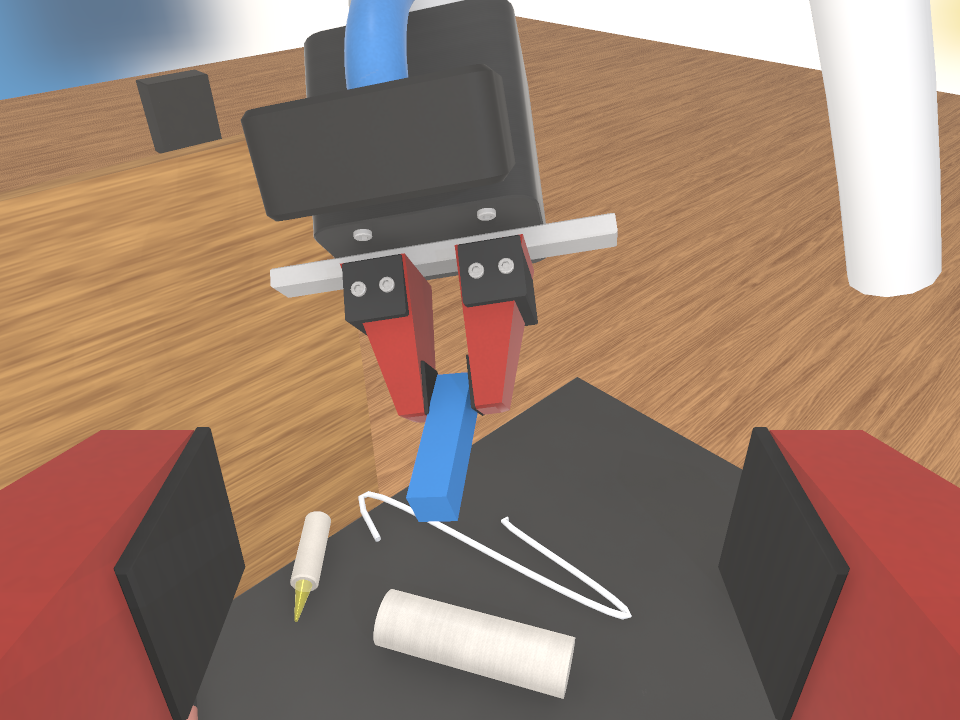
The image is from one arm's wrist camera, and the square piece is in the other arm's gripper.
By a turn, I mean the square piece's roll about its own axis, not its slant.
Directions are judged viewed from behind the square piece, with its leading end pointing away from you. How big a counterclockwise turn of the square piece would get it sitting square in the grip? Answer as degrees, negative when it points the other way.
+2
